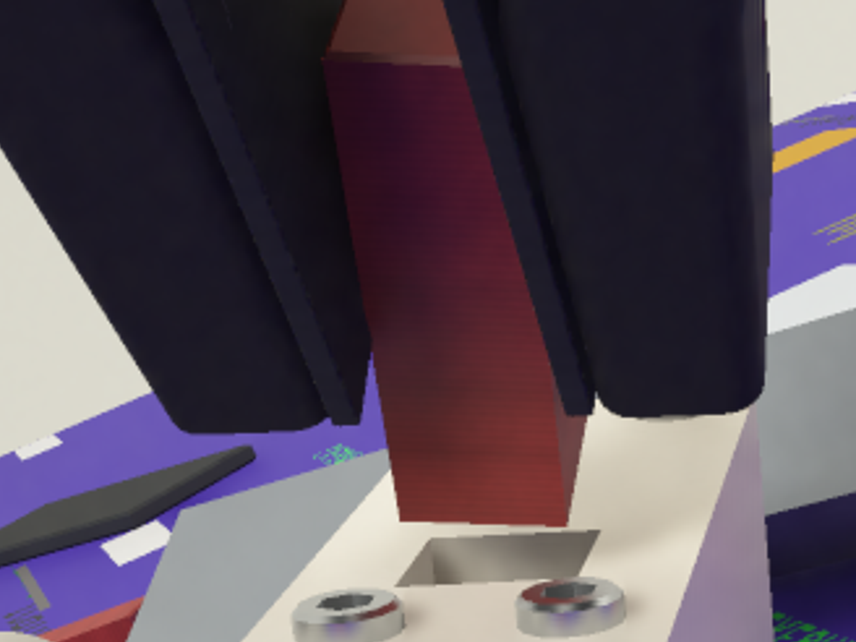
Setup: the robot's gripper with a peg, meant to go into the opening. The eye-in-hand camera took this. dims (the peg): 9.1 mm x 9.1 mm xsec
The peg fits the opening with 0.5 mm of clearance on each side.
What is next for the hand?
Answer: Tilt the peg's rear end 29° away from the camera, pivoting on its leading end. Shift the peg 1.9 mm away from the camera. Then guide it straight in.
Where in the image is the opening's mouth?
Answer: [501, 557]
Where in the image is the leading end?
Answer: [496, 472]
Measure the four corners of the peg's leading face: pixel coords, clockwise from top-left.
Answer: [427, 416], [587, 422], [567, 531], [400, 525]
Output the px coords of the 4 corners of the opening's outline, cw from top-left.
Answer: [429, 538], [601, 529], [577, 578], [393, 587]
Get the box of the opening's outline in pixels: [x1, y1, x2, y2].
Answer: [393, 529, 601, 587]
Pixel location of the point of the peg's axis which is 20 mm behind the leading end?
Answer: [458, 183]
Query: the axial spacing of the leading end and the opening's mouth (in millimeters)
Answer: 5.5 mm
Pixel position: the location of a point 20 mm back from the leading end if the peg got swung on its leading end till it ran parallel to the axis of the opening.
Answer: [458, 116]
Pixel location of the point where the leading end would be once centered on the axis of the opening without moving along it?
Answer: [491, 465]
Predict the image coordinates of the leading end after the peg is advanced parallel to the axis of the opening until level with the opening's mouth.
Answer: [506, 565]
